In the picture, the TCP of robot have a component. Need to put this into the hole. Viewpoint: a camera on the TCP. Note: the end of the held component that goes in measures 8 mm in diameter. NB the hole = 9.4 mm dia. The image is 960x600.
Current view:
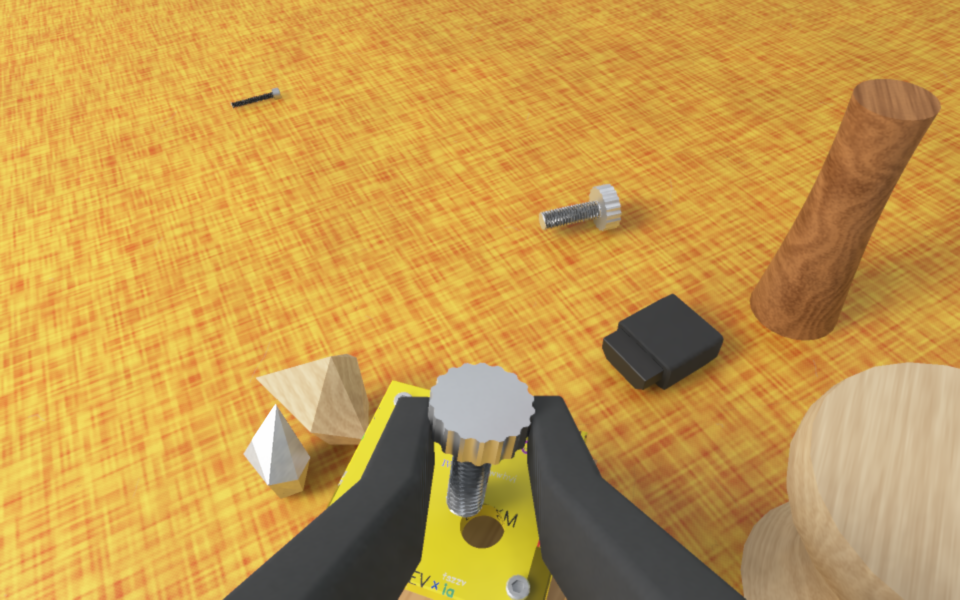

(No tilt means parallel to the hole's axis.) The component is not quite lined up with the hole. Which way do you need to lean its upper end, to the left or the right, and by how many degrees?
To the left, 10°
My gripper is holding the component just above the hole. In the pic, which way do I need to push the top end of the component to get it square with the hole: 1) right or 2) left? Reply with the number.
2
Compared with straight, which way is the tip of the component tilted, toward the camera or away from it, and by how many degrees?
Toward the camera, 8°
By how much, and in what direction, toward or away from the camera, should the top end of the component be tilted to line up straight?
8° toward the camera
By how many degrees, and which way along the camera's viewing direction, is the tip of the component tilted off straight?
8° toward the camera
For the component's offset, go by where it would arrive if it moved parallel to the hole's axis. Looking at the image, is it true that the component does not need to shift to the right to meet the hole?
No
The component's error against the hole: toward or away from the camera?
Away
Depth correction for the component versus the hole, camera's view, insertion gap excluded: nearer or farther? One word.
nearer
